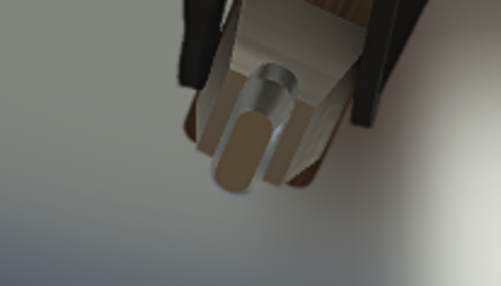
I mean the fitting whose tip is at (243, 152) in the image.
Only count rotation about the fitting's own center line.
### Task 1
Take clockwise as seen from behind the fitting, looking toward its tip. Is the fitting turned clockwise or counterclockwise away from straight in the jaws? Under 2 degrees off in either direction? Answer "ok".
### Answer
Counterclockwise
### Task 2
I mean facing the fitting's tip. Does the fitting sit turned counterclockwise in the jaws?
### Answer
No
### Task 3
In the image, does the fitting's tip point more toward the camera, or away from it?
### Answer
Toward
